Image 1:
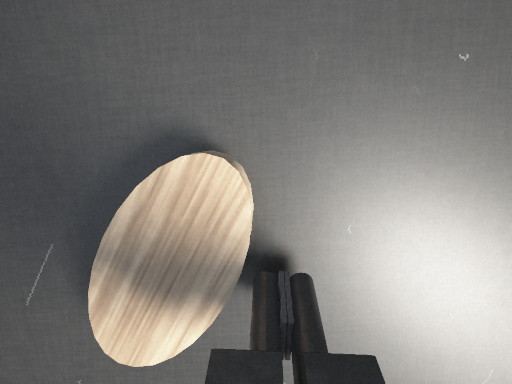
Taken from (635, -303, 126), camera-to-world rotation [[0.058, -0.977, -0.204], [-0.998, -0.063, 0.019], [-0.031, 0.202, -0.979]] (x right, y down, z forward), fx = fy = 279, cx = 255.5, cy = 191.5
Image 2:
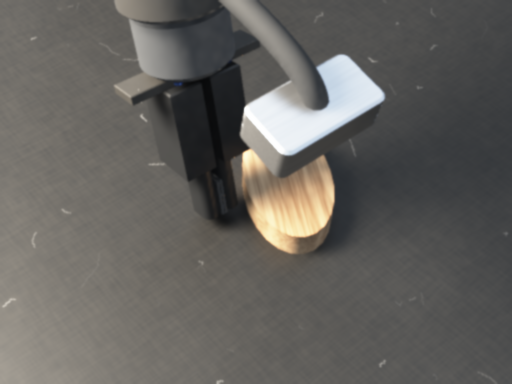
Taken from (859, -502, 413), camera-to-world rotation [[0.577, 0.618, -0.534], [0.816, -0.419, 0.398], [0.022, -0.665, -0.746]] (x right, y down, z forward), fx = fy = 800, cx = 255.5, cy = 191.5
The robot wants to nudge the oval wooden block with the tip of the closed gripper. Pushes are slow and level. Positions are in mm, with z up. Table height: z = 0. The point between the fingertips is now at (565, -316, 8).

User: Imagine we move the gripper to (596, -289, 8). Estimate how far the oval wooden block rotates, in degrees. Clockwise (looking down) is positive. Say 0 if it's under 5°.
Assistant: -30

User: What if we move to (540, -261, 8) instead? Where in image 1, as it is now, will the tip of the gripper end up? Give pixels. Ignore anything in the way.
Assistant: (164, 327)

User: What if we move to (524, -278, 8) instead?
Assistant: (198, 358)
